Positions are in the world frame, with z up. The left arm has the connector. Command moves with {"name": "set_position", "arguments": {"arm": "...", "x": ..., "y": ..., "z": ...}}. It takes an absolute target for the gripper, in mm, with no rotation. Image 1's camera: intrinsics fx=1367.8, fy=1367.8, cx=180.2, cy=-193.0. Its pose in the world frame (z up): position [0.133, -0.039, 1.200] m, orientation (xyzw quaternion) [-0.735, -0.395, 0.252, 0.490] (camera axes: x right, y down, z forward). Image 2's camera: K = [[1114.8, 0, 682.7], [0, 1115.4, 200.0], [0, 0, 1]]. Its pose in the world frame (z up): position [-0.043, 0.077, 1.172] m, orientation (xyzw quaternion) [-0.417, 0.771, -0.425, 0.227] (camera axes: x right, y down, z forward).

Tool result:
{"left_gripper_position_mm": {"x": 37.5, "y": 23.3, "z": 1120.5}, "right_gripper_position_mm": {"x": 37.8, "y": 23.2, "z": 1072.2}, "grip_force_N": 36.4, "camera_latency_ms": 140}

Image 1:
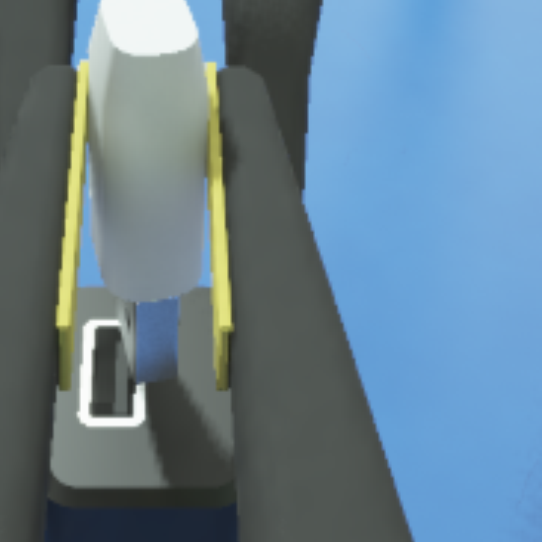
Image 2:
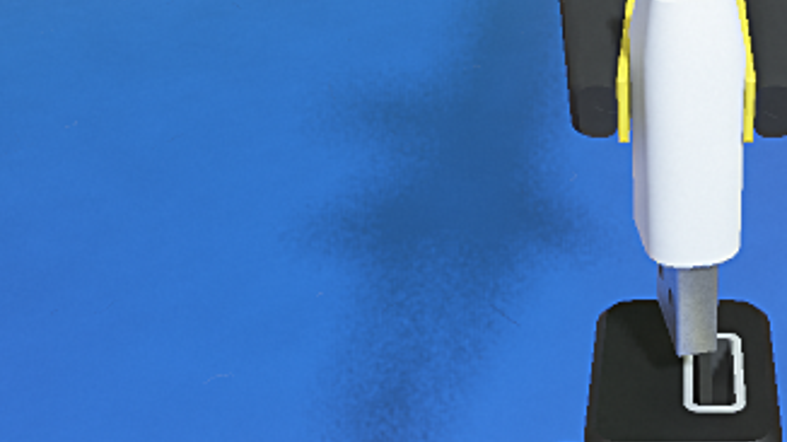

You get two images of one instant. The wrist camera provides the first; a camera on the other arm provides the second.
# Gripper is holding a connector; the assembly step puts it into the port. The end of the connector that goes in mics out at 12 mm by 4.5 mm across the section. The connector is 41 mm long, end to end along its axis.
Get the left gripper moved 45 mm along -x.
{"name": "set_position", "arguments": {"arm": "left", "x": -7.5, "y": 23.3, "z": 1120.5}}
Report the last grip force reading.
36.4 N
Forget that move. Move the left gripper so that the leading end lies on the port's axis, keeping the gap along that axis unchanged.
{"name": "set_position", "arguments": {"arm": "left", "x": 34.8, "y": 21.2, "z": 1120.6}}
